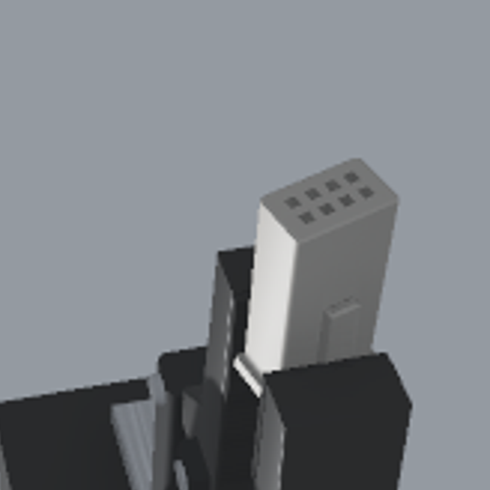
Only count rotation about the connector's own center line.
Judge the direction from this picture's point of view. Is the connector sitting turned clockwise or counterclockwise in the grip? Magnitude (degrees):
counterclockwise, 16 degrees
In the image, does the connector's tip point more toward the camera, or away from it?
toward
